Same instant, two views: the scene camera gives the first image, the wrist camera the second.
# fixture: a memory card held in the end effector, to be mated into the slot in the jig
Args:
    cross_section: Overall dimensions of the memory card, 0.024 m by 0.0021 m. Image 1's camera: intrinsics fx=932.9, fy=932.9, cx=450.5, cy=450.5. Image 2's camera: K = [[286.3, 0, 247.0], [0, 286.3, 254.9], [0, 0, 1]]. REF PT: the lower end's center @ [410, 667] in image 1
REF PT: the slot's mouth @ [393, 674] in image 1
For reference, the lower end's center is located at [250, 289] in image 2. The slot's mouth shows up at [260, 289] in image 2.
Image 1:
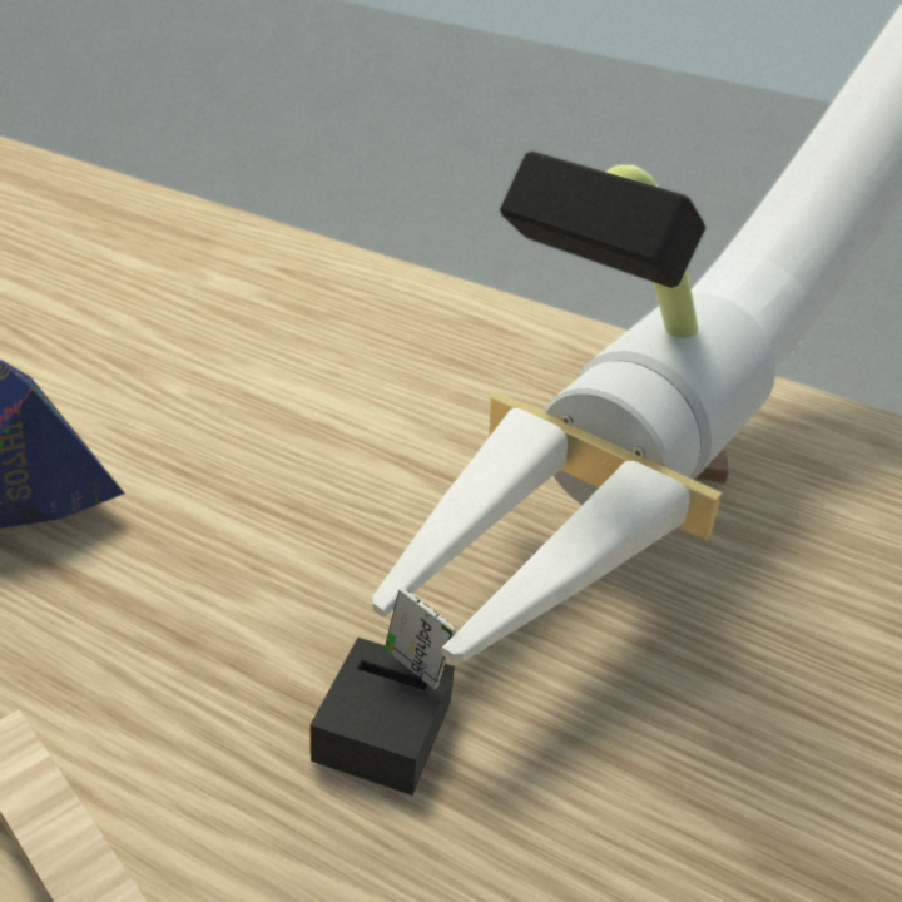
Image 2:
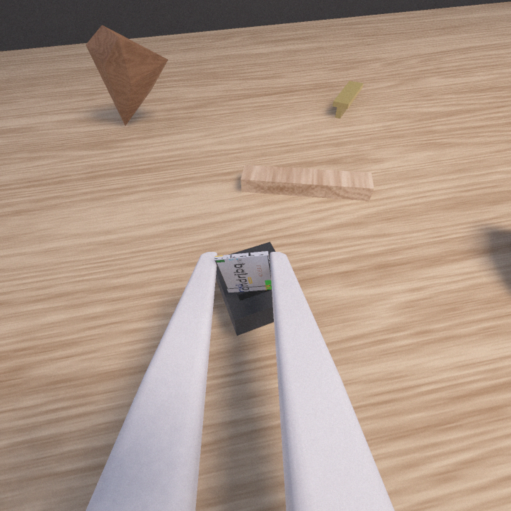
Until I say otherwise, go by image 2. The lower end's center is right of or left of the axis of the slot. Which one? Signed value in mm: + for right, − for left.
-5.4
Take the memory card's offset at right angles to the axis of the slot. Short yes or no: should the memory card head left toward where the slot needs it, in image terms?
No
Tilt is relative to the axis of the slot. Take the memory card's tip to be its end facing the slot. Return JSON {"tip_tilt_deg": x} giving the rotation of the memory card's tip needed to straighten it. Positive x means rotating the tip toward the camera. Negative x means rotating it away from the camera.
{"tip_tilt_deg": 3}
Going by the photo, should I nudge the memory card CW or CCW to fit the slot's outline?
Nudge it 20° CCW.
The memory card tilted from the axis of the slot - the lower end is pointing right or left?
Right
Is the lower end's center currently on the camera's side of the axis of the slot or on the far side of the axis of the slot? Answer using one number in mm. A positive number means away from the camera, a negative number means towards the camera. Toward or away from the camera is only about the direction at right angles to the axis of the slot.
-3.0
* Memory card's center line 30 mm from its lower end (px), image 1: [426, 611]
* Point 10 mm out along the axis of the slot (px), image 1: [394, 656]
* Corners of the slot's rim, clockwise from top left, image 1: [362, 660], [428, 681], [425, 689], [358, 668]
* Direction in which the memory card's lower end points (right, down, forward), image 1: [-0.20, 0.77, 0.61]
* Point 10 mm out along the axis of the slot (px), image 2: [260, 280]
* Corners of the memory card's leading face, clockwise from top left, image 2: [228, 289], [273, 285], [273, 289], [228, 292]
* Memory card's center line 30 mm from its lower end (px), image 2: [241, 257]
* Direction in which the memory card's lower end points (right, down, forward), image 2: [0.15, 0.57, 0.81]
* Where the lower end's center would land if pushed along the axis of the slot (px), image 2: [251, 294]
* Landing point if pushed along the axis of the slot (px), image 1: [410, 678]
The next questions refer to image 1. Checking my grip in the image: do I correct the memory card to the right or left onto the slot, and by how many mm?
Left, 6.1 mm
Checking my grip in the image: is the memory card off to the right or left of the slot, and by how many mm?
Right, 6.1 mm
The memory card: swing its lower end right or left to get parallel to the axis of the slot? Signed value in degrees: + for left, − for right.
-7
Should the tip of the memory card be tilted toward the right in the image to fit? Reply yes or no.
yes
